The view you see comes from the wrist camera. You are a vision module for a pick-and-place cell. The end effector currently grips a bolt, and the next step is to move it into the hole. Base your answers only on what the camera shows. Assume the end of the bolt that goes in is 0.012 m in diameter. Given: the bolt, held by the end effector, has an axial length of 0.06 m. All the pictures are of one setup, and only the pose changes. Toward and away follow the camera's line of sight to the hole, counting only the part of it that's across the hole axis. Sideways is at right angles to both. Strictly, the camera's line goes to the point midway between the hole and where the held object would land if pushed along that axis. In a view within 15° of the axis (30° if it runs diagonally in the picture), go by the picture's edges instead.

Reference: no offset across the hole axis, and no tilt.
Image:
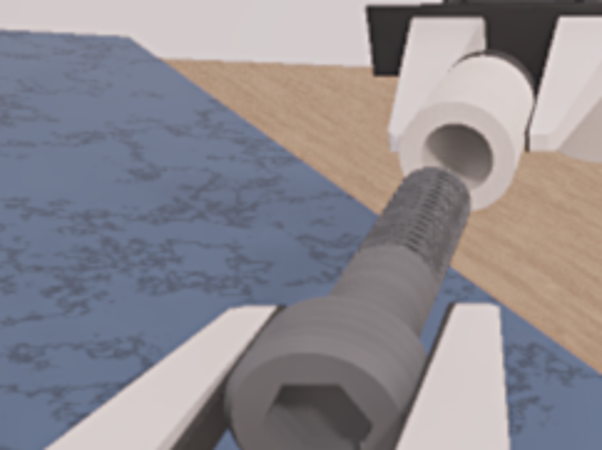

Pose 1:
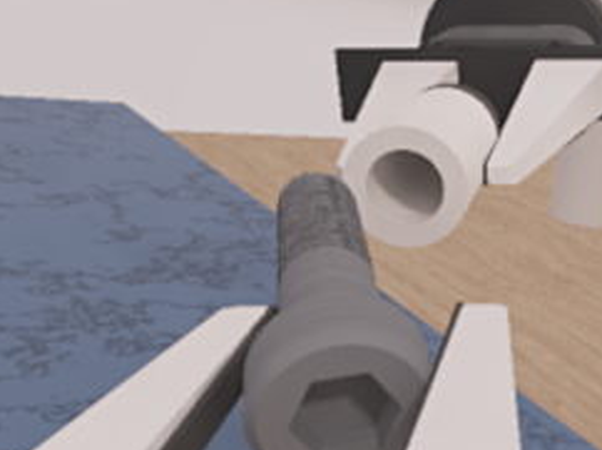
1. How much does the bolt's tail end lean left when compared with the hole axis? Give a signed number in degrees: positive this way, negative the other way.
-19.8
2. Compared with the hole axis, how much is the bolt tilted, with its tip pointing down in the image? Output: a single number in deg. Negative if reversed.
-4.2
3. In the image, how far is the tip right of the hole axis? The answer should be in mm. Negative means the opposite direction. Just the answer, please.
-11

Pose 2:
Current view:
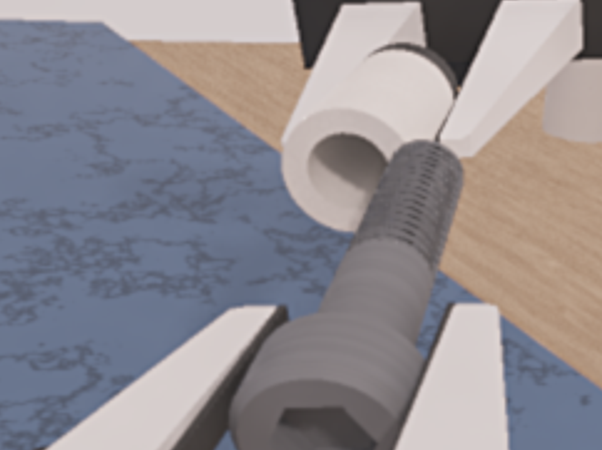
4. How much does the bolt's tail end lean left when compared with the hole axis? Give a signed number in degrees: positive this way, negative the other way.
-0.6
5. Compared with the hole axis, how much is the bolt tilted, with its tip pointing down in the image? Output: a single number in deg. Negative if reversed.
-5.0
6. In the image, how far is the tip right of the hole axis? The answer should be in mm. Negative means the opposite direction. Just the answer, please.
12

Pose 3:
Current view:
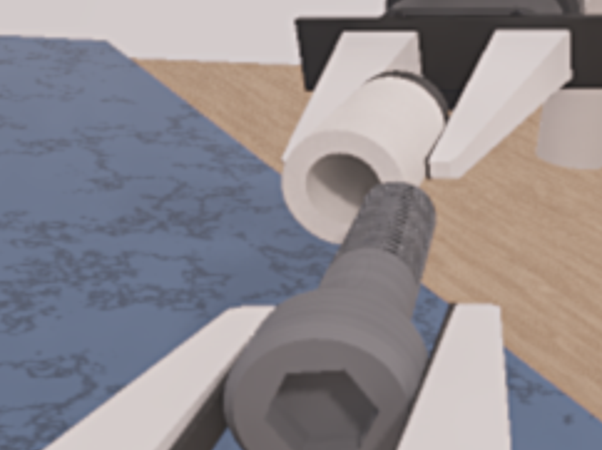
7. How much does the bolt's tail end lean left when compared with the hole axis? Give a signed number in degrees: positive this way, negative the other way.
-6.0
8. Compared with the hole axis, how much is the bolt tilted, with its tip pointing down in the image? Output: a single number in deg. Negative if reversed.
3.3
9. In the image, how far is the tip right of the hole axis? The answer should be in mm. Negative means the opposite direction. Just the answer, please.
12

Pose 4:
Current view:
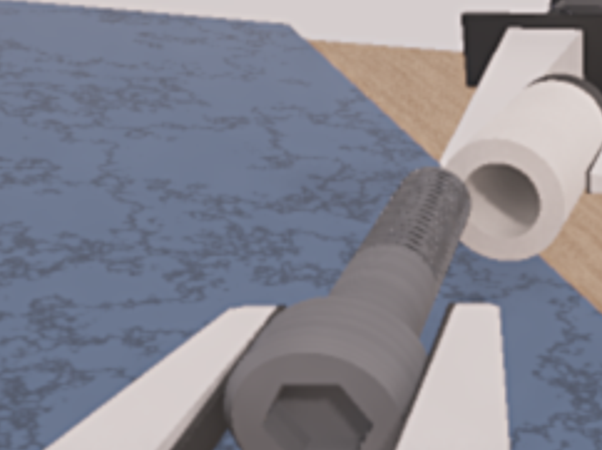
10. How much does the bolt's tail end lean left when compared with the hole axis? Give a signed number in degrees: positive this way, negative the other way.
-9.6
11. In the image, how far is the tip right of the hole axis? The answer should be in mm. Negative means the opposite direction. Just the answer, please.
-10

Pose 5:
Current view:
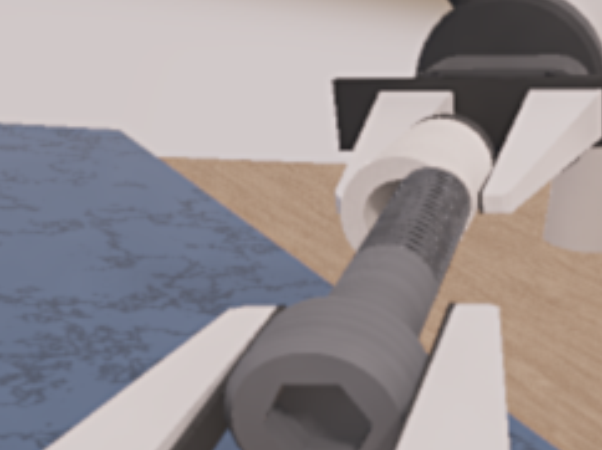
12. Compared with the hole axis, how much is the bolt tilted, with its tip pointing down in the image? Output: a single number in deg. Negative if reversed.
-6.2
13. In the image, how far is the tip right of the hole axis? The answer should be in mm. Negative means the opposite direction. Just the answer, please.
8

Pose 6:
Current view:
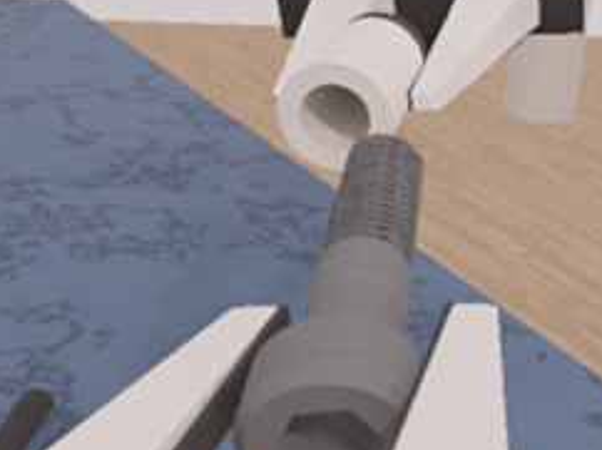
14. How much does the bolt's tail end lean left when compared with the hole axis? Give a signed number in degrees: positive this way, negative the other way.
-5.2
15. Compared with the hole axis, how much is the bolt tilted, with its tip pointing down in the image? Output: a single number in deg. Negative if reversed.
-6.1
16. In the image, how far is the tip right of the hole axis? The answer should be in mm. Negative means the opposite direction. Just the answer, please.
15

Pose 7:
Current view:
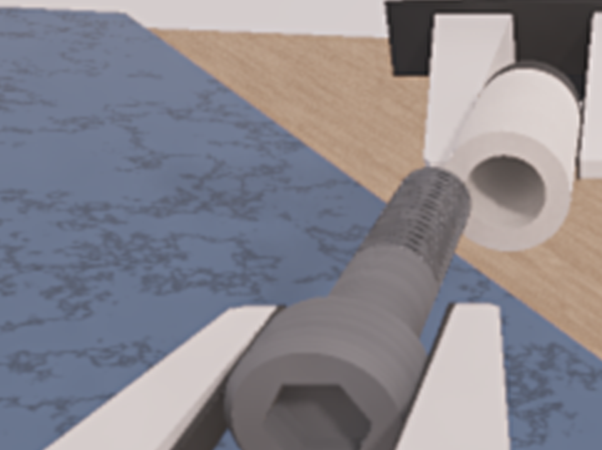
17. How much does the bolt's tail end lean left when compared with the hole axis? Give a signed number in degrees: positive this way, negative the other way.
0.8
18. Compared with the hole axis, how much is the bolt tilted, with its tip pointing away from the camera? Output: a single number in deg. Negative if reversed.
1.7
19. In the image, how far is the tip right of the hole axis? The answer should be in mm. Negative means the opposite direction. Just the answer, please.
-10
